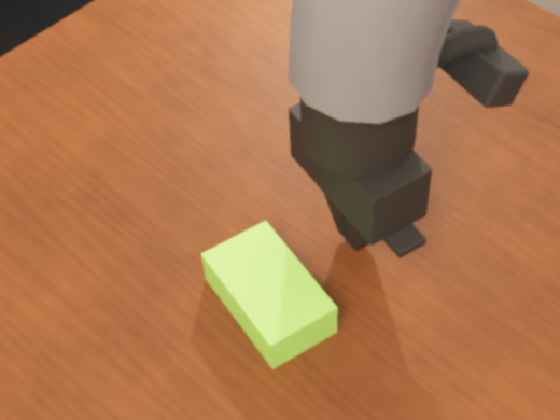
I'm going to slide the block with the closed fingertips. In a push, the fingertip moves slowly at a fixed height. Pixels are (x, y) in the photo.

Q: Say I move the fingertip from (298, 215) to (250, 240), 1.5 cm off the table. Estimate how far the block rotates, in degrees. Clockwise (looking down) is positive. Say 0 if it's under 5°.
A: -19
